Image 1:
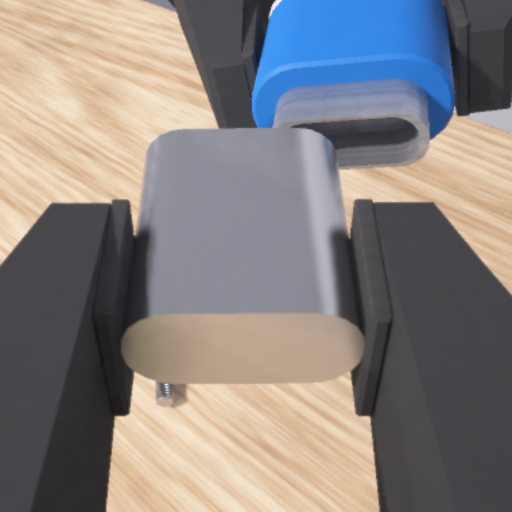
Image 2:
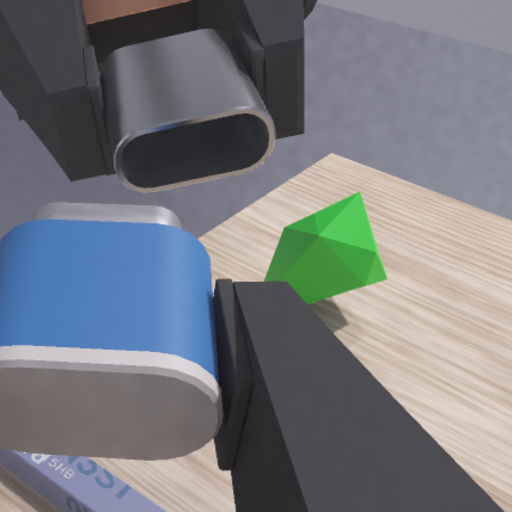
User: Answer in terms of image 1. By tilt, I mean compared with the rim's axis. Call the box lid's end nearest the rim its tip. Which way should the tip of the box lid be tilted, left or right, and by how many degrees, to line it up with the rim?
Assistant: Right, 8 degrees
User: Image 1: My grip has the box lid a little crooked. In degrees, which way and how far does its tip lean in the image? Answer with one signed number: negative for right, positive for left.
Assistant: 8°
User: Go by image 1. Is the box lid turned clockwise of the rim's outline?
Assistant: Yes.
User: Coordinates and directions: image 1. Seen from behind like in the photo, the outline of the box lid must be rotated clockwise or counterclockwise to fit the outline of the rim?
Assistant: counterclockwise
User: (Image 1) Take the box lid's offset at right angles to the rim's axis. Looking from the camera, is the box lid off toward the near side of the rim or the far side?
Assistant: Near side
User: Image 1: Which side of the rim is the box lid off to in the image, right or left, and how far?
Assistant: Left, 14.3 mm
